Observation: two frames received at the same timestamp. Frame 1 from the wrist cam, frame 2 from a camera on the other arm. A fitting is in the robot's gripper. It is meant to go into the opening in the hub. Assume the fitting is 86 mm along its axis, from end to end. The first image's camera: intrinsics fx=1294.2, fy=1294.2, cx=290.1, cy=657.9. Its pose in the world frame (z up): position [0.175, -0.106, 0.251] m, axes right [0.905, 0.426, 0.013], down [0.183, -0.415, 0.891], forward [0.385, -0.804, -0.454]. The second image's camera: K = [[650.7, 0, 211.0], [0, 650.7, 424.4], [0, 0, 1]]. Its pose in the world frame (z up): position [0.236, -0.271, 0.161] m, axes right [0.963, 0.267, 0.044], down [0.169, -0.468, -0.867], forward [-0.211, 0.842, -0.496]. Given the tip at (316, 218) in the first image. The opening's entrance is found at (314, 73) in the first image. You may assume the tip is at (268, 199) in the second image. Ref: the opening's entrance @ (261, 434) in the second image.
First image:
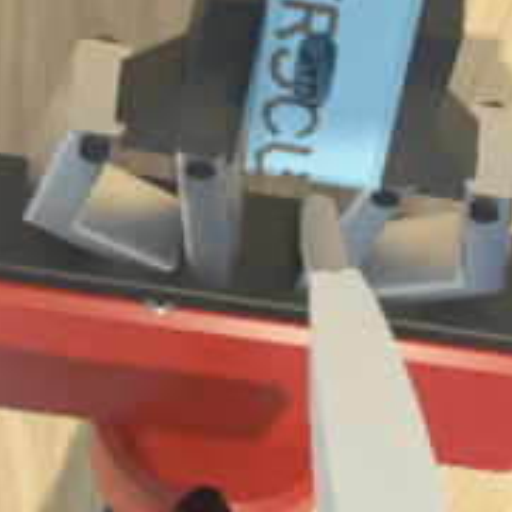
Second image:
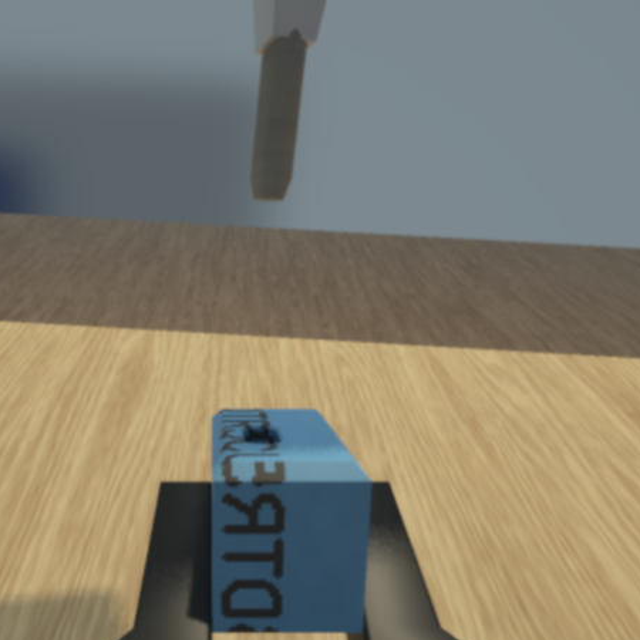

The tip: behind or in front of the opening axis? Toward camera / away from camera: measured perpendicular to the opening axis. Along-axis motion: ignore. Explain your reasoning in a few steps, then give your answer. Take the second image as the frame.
The second image: tip at (268, 199), opening at (261, 434)
The first image: tip at (316, 218), opening at (314, 73)
Let g be the gap along the axis, d the offset away from the second image's camera, and s the offset to the right in the second image
s ≈ 0.3 mm
In the second image it looks 26.5 mm out along the axis: 0.97 g + 0.25 d = 26.5
In the first image it looks 14.0 mm out along the axis: 0.38 g - 0.87 d + 0.31 s = 14.0
Solving: g = 28.3 mm, d = -3.6 mm
So: In front
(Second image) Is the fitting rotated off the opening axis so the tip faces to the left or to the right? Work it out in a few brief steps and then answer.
Tip at (268, 199)
10 mm back along its center line: (278, 102)
If it were straight, that would be at (269, 103)
The difference has a component of 8.3 px to the right
At about 9.21 px/mm, that's 8.3 / 9.21 = 0.9 mm
Its rear end leans asin(0.9 / 10) = 5° that way, so its tip points to the left
So: Left
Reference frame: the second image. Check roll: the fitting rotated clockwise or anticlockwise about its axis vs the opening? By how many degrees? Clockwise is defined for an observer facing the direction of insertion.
Anticlockwise, 10°
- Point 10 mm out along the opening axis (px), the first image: (316, 110)
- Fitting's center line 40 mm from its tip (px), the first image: (366, 473)
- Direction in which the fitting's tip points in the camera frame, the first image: [-0.10, -0.76, 0.64]
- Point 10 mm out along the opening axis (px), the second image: (262, 356)
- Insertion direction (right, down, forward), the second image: [0.00, 0.97, 0.23]
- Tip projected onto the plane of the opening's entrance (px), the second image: (263, 441)
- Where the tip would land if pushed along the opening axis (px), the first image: (308, 102)
